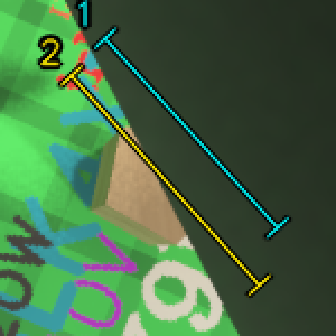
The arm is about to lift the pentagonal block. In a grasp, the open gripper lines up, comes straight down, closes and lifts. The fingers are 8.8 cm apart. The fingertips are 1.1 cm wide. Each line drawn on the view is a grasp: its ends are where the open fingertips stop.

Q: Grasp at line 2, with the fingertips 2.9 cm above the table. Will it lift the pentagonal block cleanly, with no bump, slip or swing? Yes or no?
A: Yes
